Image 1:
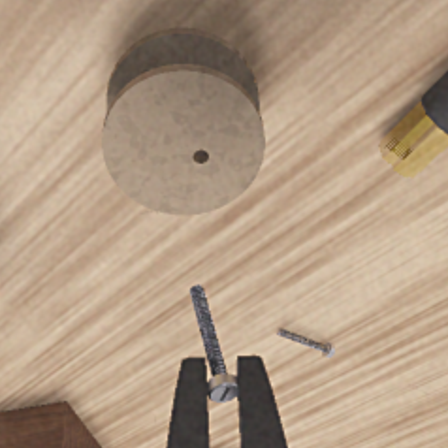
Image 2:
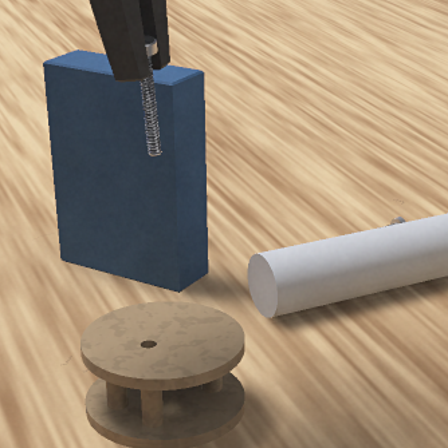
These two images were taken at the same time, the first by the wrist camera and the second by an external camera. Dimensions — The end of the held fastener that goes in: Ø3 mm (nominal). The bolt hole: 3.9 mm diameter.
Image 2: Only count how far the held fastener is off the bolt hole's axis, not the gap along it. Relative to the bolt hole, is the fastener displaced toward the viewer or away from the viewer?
Away from the viewer
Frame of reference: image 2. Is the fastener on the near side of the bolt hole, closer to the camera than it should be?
No
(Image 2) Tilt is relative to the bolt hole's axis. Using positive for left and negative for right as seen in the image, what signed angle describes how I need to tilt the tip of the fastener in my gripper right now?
3°
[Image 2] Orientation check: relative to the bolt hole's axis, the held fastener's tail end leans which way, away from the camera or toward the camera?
toward
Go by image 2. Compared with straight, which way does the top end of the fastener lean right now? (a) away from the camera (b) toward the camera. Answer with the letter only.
b
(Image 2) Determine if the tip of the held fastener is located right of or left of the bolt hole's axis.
right
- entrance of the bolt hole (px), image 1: (201, 156)
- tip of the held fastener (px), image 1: (196, 289)
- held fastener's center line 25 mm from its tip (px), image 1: (223, 390)
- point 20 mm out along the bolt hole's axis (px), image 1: (203, 210)
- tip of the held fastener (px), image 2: (154, 153)
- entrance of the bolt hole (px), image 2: (148, 344)
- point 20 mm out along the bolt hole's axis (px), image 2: (144, 267)
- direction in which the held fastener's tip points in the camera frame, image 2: [0.04, 0.78, 0.63]
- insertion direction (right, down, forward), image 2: [0.00, 0.87, 0.49]
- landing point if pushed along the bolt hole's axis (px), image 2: (163, 341)
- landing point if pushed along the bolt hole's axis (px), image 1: (191, 147)
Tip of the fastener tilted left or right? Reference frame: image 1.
Left
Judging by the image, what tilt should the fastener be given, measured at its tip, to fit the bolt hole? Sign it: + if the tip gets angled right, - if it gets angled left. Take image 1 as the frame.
9°
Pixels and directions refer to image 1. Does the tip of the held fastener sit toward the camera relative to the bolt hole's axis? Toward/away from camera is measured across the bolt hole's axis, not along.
yes
